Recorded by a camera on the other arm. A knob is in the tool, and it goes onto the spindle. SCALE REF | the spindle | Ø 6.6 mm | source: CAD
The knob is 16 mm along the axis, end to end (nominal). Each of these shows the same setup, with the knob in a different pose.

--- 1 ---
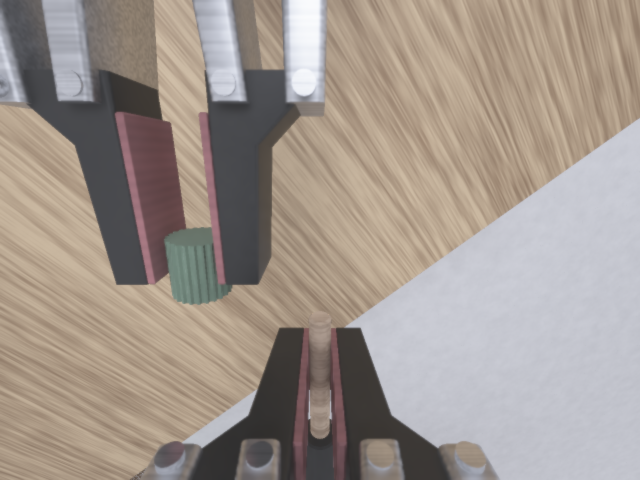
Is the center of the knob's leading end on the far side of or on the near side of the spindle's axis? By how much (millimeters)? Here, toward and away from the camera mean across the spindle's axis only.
8 mm to the far side
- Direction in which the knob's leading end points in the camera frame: [-0.05, 0.94, 0.34]

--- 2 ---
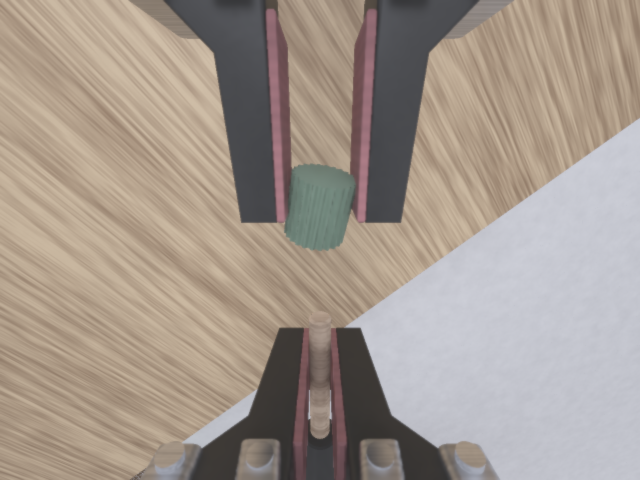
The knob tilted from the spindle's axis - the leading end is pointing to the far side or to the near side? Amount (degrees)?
13° to the far side
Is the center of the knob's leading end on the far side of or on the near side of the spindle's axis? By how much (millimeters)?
1 mm to the far side
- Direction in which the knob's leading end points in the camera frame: [-0.18, 0.83, 0.53]

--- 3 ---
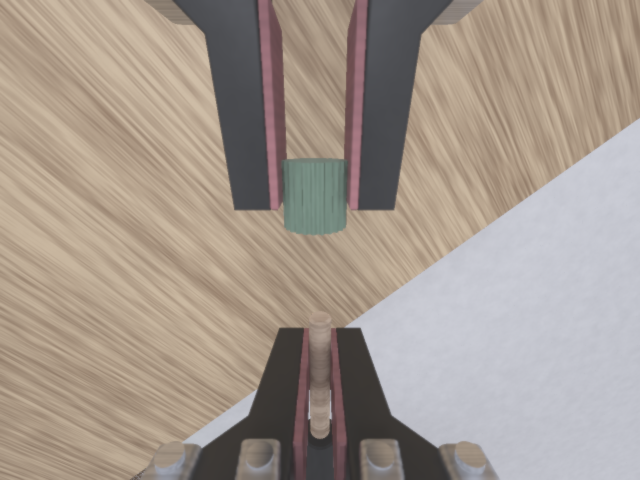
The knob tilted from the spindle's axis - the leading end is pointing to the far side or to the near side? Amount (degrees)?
0°
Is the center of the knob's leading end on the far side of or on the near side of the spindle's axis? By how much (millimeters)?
0 mm
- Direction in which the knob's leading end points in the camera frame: [0.00, 0.94, 0.34]

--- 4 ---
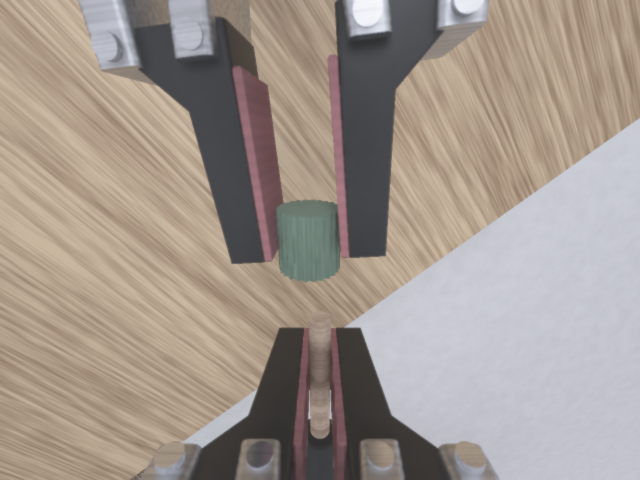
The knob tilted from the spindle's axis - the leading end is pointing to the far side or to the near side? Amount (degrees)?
3° to the far side
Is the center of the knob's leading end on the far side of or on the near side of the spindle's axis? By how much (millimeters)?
2 mm to the near side
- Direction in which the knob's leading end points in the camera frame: [0.00, 0.92, 0.38]

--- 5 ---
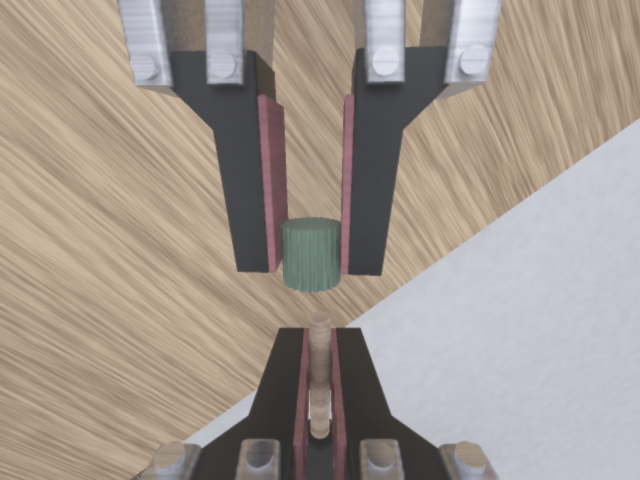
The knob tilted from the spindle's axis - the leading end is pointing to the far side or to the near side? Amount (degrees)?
3° to the near side
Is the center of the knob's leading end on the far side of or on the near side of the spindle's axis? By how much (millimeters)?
1 mm to the far side
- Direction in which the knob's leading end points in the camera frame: [0.00, 0.96, 0.29]

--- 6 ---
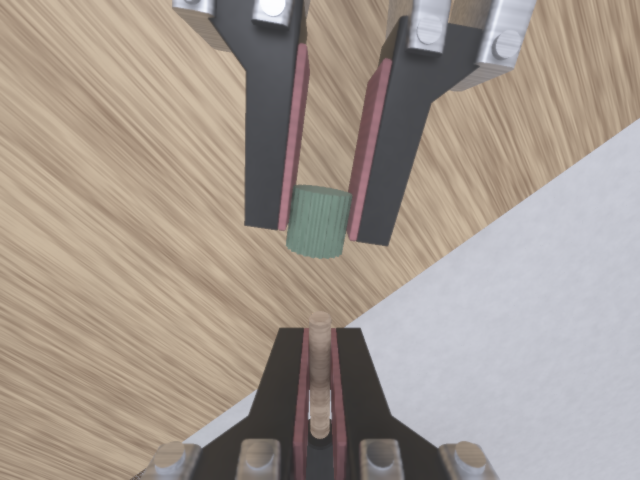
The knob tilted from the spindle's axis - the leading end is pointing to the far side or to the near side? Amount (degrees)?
2° to the near side
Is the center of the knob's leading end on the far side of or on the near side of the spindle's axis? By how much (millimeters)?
3 mm to the far side
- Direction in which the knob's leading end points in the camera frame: [-0.15, 0.94, 0.30]

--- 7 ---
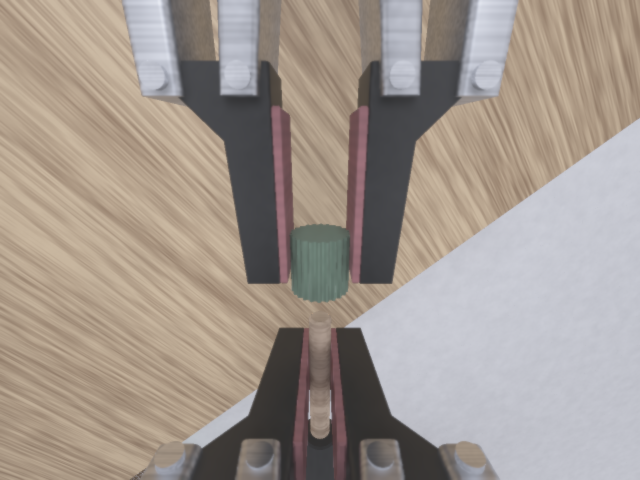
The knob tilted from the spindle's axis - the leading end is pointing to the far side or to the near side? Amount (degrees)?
0°
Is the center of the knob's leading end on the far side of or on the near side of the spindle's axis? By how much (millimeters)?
0 mm
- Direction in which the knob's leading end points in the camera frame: [0.00, 0.94, 0.34]

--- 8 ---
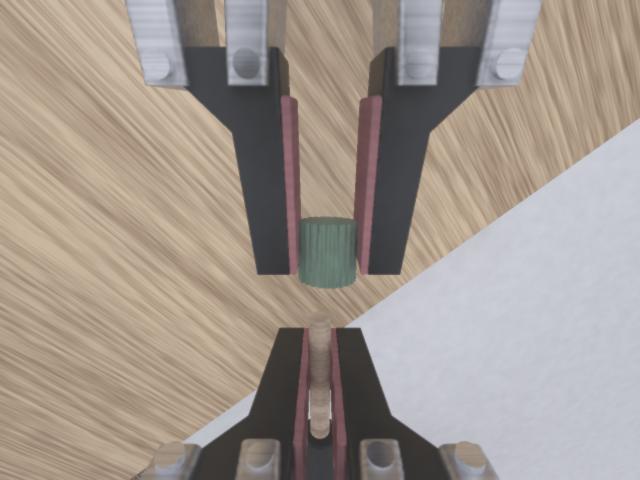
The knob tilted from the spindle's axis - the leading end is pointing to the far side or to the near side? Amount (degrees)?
7° to the near side
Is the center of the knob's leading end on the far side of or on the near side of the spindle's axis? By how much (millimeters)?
1 mm to the far side
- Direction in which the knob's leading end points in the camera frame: [-0.02, 0.98, 0.22]
